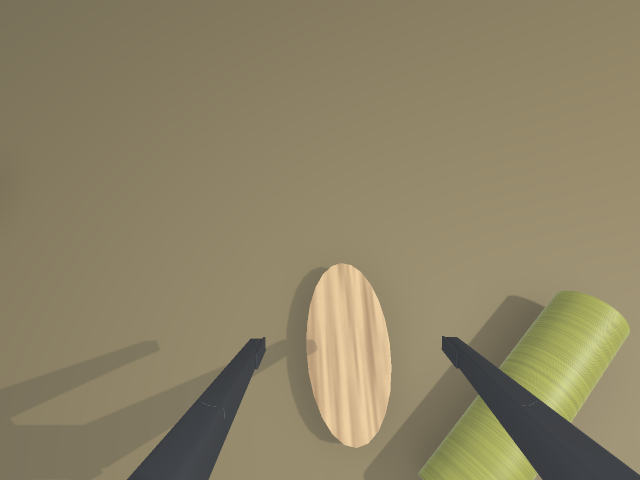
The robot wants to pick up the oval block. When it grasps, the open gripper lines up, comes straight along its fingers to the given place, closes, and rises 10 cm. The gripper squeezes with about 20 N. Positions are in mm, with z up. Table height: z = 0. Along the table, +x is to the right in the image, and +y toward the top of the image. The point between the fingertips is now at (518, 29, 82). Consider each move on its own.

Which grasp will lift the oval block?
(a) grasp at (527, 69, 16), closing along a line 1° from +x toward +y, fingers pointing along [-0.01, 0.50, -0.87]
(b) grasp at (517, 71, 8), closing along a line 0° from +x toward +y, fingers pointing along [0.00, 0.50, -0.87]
(b)

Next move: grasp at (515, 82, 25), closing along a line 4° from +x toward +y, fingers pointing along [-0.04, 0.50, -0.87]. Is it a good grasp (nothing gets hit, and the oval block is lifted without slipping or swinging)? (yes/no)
no

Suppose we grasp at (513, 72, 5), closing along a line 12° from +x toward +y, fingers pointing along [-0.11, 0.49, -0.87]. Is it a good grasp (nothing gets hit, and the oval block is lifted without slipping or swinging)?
Yes

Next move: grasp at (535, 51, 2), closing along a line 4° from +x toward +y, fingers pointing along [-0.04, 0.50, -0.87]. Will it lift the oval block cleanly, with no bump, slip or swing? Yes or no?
No

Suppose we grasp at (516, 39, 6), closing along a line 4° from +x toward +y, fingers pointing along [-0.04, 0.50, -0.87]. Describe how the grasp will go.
It's held firmly, and lifts cleanly.

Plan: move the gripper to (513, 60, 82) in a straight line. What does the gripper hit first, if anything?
Nothing
